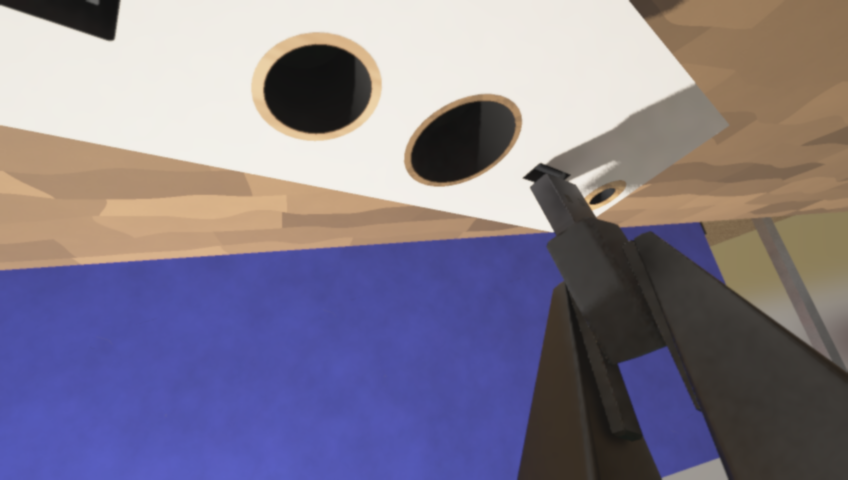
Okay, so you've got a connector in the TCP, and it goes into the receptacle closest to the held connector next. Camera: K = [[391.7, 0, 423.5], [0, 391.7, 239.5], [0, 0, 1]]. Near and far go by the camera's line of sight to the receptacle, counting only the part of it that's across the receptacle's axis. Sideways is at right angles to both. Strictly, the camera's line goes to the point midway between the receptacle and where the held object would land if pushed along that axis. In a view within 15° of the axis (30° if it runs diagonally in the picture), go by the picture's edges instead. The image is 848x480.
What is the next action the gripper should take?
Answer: It's lined up and straight, so push it straight in.

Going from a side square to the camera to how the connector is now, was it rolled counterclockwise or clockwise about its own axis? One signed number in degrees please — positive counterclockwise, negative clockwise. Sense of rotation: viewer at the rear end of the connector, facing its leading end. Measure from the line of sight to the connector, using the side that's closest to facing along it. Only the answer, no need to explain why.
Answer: 20
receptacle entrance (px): (547, 176)
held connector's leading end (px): (552, 185)
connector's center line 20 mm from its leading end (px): (603, 269)
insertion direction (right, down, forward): [-0.31, -0.83, 0.46]
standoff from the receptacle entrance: 2.3 mm
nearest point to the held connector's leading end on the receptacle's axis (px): (552, 185)
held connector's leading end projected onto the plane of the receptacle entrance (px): (547, 176)
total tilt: 1 degree
